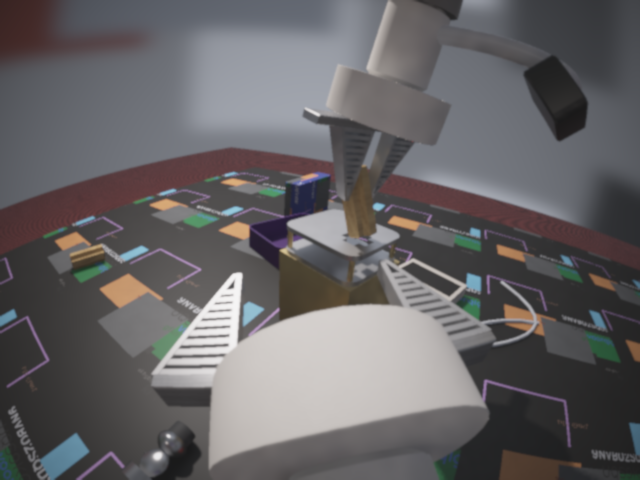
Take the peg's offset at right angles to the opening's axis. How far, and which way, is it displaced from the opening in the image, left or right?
3.5 mm right

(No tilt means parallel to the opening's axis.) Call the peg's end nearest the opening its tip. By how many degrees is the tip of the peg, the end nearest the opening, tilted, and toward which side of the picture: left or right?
17° to the right

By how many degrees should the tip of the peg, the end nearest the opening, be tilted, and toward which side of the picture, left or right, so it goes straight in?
17° to the left

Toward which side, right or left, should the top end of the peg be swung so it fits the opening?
right

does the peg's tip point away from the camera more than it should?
no
